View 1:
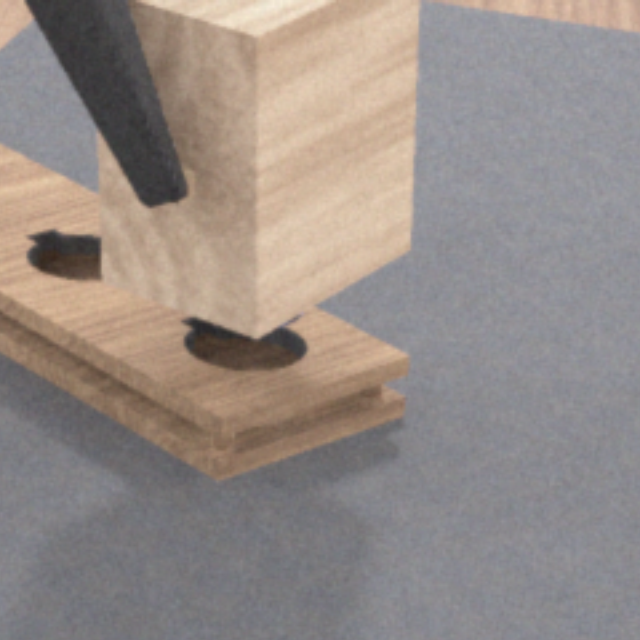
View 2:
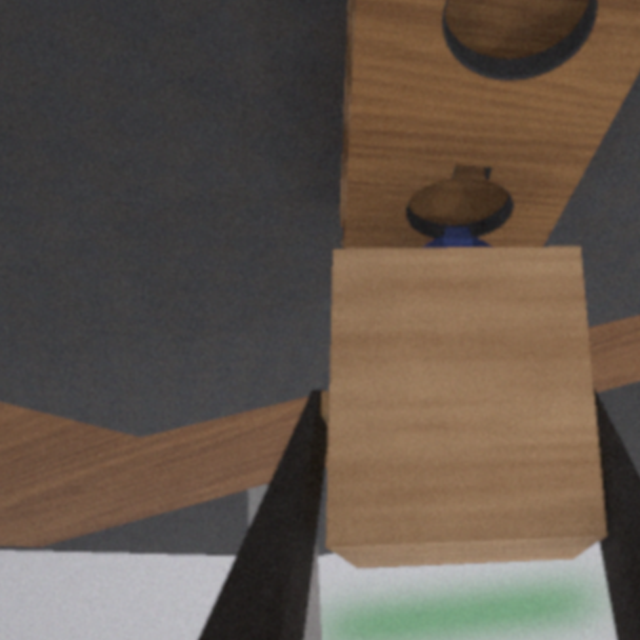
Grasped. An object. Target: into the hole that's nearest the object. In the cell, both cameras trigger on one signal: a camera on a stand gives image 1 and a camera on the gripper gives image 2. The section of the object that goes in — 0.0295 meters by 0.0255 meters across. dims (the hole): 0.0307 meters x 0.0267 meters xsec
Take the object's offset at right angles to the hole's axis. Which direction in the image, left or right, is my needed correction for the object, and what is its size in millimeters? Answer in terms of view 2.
Right, 1.9 mm
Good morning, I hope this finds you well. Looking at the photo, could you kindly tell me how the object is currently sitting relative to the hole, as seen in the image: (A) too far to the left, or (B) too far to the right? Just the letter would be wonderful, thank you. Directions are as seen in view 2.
A
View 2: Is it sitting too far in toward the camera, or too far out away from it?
Too far out away from it
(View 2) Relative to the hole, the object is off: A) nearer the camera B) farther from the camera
B
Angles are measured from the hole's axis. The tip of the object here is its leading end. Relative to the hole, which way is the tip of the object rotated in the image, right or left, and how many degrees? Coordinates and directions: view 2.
Right, 4 degrees
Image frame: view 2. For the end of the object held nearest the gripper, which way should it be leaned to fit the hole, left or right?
right
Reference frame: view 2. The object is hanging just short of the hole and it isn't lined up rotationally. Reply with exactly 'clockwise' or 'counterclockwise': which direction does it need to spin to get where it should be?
clockwise
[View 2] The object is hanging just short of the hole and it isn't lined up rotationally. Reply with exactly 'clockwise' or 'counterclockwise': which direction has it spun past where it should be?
counterclockwise
